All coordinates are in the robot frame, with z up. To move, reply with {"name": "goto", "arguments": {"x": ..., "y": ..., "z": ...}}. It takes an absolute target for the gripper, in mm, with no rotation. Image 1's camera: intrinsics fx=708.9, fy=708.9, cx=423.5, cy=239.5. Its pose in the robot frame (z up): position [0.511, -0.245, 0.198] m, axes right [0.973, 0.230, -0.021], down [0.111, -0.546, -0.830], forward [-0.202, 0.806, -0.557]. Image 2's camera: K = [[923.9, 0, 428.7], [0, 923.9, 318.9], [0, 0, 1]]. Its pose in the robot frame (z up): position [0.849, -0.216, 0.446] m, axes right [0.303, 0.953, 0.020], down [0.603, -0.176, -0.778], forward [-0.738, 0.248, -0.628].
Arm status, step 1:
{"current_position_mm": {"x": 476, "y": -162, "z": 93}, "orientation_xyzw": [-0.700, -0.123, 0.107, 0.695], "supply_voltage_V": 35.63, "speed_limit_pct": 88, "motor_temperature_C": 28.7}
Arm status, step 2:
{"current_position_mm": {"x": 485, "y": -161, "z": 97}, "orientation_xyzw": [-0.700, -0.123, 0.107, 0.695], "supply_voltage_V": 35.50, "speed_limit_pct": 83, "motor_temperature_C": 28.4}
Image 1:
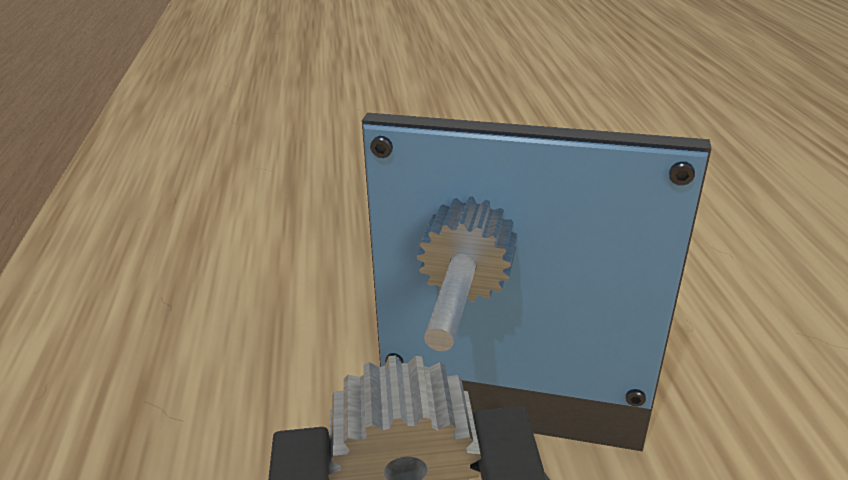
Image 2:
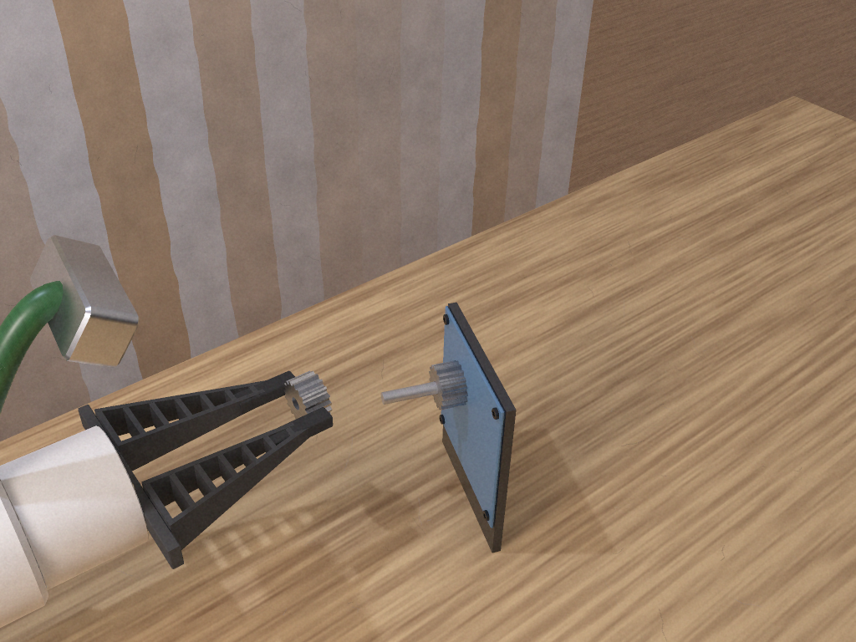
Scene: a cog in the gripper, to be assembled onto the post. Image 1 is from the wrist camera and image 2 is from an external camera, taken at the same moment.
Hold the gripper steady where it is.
{"name": "goto", "arguments": {"x": 485, "y": -161, "z": 97}}
